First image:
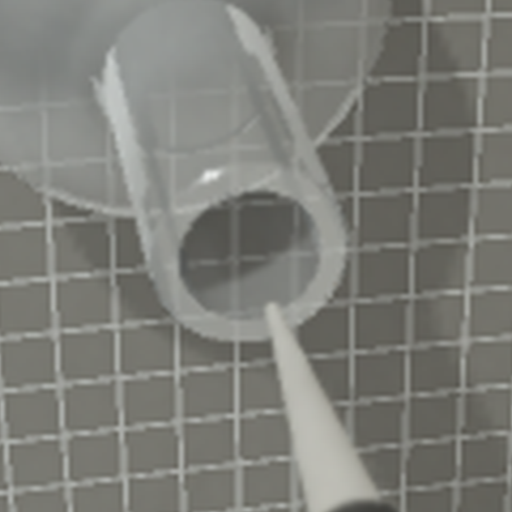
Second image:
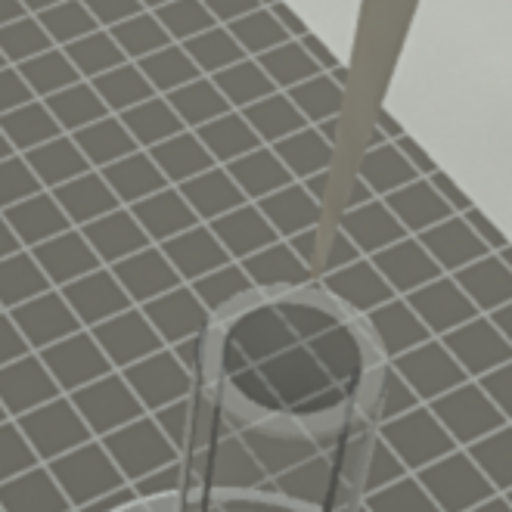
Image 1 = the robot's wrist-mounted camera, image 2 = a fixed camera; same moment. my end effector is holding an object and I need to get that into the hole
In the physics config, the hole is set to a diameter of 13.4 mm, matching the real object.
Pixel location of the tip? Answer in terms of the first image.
(272, 308)
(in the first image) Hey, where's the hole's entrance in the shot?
(250, 255)
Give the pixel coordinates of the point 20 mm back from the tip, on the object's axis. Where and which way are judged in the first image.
(307, 406)
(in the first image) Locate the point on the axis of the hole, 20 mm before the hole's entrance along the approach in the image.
(291, 368)
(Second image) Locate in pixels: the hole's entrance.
(292, 357)
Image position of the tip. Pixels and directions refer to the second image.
(314, 275)
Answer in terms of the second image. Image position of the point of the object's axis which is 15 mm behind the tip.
(347, 155)
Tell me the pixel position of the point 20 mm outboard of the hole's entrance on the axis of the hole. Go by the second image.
(315, 221)
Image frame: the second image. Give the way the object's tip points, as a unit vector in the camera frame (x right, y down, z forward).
[-0.08, 0.73, 0.68]
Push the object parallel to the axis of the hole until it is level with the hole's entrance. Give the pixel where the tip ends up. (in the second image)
(300, 352)
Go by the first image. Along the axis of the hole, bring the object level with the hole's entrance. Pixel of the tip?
(249, 245)
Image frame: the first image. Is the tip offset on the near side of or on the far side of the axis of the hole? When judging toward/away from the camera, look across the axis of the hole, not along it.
near side
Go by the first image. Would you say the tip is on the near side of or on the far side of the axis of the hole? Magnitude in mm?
1.0 mm to the near side
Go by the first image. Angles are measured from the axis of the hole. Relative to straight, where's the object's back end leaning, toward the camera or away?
It's leaning toward the camera.
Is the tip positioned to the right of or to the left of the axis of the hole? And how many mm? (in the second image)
0.7 mm right
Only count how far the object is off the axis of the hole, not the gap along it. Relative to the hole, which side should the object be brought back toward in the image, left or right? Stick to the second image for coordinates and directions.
Left
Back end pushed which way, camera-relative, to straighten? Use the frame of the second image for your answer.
Toward the camera.
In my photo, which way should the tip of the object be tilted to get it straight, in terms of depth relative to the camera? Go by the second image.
Away from the camera
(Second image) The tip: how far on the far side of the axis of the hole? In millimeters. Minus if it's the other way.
0.8
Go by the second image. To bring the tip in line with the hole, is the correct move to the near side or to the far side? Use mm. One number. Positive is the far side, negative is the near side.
-0.8
